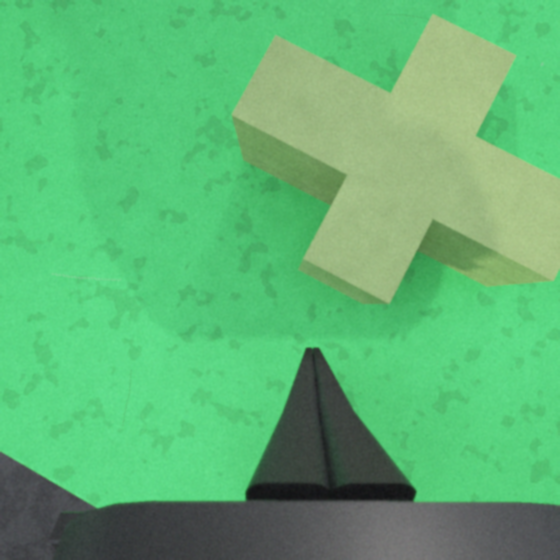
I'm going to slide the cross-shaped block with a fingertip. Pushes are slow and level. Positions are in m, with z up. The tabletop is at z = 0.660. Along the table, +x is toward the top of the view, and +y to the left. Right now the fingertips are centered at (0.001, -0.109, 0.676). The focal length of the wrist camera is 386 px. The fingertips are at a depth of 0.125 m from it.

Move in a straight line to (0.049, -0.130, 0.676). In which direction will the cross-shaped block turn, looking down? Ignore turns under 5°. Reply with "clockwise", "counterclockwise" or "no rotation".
no rotation

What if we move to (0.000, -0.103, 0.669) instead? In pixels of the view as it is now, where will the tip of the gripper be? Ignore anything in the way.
(291, 351)

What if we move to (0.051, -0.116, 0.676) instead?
(331, 201)
